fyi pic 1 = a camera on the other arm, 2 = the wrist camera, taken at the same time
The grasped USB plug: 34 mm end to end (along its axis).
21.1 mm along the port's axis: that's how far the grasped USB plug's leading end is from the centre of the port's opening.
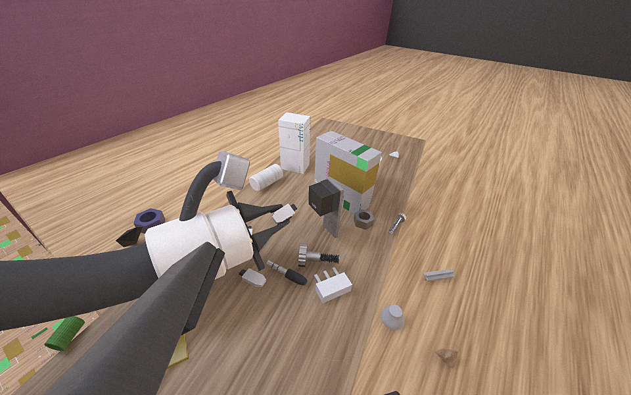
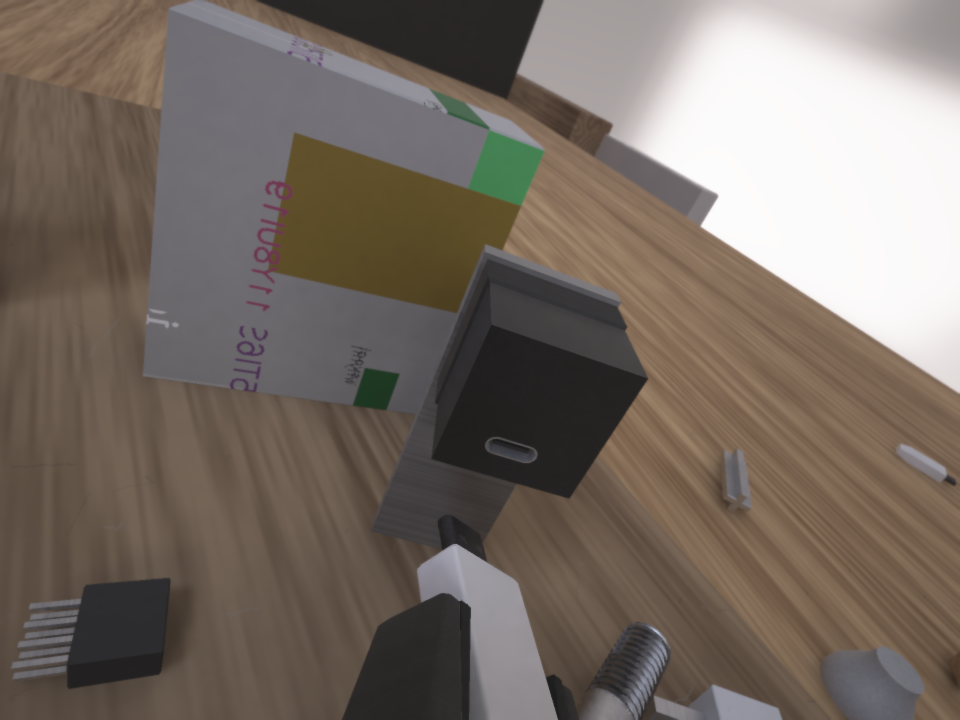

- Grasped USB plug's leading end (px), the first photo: (295,206)
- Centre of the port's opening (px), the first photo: (313,205)
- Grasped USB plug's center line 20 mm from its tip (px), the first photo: (282,214)
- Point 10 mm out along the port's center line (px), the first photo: (307,208)
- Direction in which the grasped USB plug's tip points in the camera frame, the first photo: [0.69, -0.45, 0.56]
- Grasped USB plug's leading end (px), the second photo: (459,528)
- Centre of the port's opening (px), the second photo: (511,450)
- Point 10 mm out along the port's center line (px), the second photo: (514,491)
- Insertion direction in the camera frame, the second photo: [0.00, -0.52, 0.85]
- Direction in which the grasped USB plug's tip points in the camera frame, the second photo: [-0.21, -0.58, 0.79]
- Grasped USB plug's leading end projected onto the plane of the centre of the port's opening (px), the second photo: (463,431)
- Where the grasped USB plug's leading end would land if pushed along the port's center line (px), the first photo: (309,200)
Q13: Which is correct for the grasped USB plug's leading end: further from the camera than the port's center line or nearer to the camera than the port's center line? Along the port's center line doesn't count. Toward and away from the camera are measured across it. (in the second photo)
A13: Nearer
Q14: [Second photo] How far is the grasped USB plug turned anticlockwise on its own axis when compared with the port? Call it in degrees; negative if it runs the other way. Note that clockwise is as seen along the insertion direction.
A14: -32
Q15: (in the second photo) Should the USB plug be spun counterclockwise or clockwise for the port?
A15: Counterclockwise
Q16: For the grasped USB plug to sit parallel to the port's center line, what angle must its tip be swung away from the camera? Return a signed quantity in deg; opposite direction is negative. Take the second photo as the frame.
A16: 5
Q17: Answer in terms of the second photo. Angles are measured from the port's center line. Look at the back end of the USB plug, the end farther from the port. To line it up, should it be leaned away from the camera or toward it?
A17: Toward it
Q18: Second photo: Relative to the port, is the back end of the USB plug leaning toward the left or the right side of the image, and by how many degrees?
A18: Toward the right side, 12 degrees
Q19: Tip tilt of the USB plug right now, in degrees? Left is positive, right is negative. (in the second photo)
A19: +12°
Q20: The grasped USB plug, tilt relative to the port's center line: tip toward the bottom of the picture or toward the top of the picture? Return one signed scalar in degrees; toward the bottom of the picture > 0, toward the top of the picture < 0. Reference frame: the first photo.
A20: -10
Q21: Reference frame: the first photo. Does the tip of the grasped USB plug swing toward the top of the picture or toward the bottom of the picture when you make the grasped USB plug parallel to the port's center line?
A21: Down
